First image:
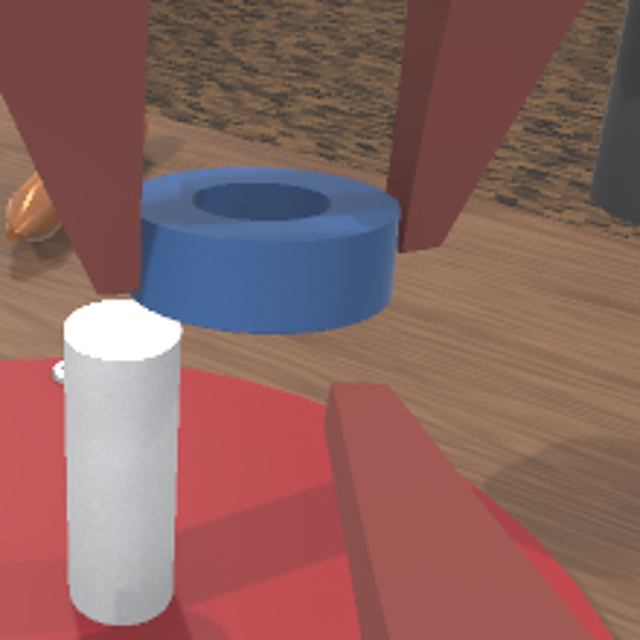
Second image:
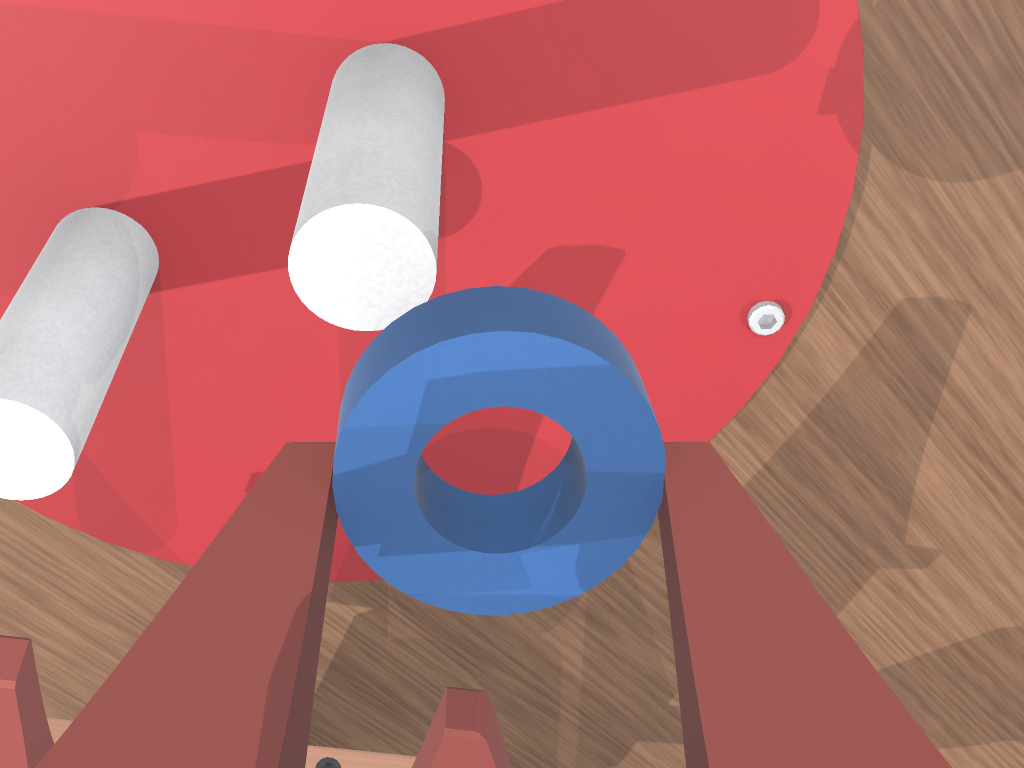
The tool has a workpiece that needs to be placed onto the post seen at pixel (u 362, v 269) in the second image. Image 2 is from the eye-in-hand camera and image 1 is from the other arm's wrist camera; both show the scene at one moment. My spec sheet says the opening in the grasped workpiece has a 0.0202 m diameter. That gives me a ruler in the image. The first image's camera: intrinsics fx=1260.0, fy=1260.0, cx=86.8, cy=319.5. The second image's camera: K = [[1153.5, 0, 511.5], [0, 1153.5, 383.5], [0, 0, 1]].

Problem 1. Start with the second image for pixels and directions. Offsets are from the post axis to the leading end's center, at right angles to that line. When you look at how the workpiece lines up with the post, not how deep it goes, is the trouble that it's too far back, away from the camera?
Yes
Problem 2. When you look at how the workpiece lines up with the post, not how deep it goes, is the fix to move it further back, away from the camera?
No
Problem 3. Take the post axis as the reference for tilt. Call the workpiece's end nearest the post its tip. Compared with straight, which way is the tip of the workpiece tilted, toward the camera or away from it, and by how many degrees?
Away from the camera, 9°
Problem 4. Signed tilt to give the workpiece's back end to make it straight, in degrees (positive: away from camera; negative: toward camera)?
+9°
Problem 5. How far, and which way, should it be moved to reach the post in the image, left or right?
17.8 mm left
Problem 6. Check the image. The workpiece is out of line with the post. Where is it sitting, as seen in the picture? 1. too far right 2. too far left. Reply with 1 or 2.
1
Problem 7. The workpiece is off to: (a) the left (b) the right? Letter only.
b
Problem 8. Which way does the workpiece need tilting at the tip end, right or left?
Right
